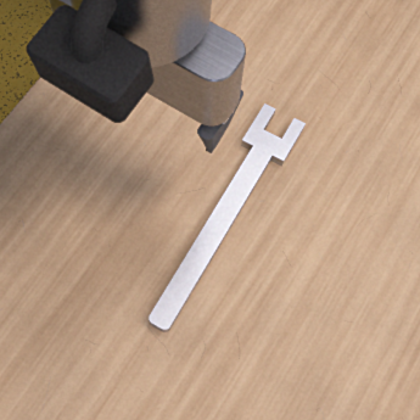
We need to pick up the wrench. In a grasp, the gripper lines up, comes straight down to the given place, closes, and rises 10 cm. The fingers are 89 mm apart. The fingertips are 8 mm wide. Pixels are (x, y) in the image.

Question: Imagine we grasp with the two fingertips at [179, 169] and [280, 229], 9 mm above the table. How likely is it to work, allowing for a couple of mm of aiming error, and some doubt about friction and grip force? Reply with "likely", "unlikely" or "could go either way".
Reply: could go either way
